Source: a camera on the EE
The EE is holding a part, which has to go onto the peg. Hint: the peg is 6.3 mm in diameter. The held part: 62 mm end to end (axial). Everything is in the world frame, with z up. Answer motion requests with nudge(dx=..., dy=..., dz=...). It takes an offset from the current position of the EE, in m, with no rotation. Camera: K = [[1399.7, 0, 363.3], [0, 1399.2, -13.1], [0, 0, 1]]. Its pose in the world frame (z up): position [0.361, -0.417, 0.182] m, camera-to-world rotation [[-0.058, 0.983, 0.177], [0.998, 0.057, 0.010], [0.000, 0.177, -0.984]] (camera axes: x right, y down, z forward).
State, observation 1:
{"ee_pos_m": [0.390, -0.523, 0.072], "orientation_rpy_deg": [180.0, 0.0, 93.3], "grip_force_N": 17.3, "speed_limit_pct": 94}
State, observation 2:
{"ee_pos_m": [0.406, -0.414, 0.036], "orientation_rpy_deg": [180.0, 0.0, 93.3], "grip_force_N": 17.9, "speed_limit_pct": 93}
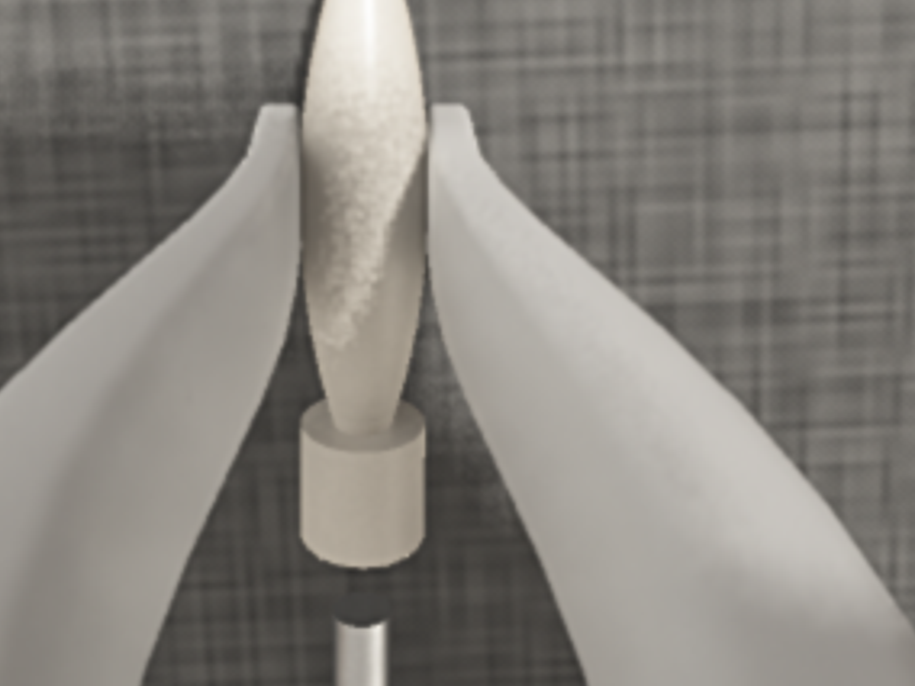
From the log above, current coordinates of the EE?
[0.406, -0.414, 0.036]
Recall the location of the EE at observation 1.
[0.390, -0.523, 0.072]
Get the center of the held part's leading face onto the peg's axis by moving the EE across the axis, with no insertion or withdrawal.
nudge(dx=0.000, dy=0.000, dz=0.000)
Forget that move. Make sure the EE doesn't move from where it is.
nudge(dx=0.000, dy=0.000, dz=0.000)
